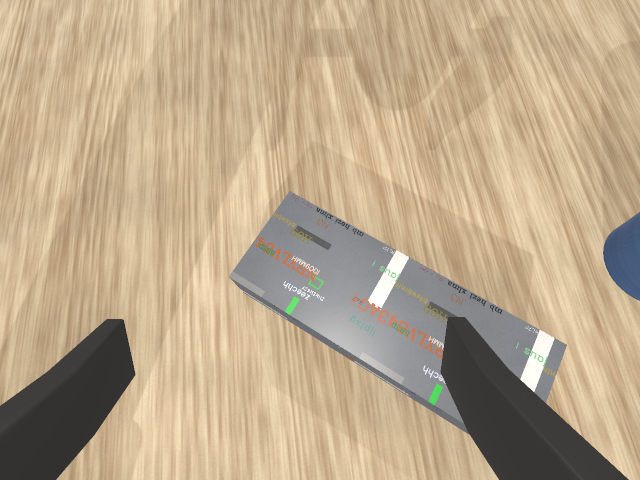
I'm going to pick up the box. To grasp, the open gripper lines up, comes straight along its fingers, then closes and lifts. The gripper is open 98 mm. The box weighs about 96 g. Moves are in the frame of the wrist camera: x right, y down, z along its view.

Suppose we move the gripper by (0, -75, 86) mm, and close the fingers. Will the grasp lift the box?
No.
